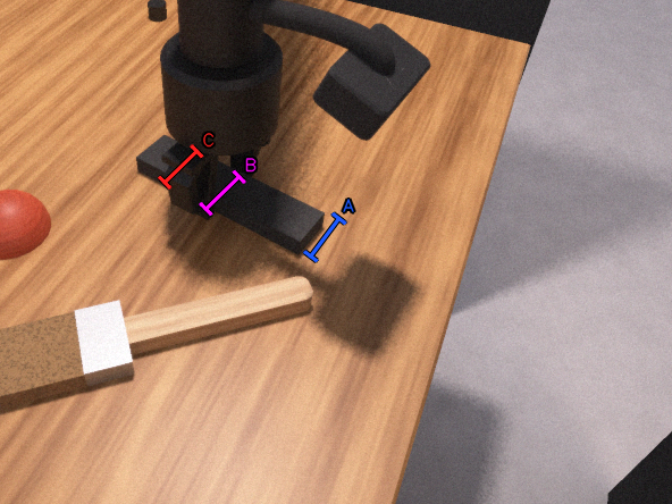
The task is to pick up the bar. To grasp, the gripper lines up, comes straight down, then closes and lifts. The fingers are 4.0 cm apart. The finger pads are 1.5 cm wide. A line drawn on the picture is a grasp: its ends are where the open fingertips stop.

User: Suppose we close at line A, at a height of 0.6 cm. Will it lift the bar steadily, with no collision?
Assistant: No.
